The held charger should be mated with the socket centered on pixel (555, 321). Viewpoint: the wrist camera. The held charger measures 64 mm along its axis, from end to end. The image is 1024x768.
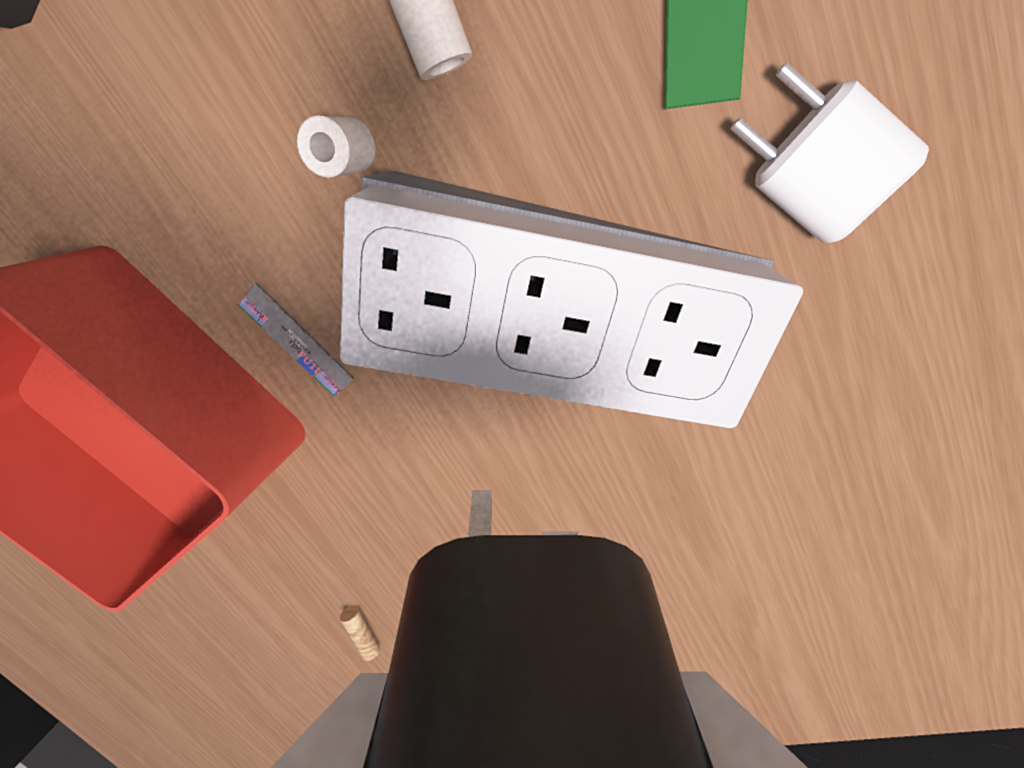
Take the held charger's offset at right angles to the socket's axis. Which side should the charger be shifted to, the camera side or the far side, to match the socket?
The camera side, 16.9 mm.
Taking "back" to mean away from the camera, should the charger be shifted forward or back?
forward
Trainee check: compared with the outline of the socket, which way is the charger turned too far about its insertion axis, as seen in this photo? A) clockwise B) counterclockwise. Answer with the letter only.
B
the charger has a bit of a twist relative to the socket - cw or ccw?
ccw
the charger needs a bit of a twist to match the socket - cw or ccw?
cw
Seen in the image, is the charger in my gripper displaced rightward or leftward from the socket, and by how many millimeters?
Leftward, 14.4 mm
